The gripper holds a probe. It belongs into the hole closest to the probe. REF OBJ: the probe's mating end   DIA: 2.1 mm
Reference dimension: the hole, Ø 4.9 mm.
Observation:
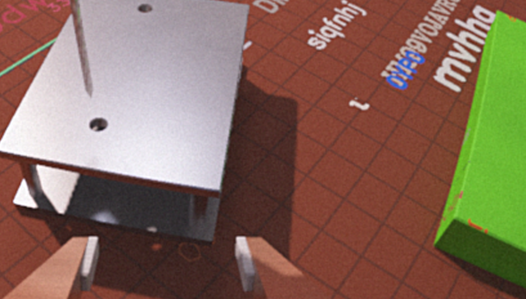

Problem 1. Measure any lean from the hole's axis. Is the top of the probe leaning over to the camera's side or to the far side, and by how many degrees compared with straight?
To the camera's side, 2.4 degrees.

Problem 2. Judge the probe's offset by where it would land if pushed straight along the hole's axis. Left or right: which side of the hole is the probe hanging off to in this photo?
left

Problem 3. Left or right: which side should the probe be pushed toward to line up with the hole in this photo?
right

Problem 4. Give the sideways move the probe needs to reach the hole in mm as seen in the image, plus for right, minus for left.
+1 mm

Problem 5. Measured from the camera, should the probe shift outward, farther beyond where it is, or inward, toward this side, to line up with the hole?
Outward

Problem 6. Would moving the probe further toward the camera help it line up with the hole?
No

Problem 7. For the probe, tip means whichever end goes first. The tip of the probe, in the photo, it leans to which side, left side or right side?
right

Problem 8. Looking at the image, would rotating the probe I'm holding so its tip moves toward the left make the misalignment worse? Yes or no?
No
